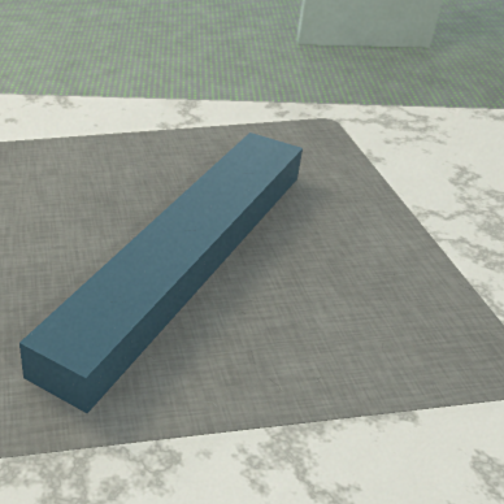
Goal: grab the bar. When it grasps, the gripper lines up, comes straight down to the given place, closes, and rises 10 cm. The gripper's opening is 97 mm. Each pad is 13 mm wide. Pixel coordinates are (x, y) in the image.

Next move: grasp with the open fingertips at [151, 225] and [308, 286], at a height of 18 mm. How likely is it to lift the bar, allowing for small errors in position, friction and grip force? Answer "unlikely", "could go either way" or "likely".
likely
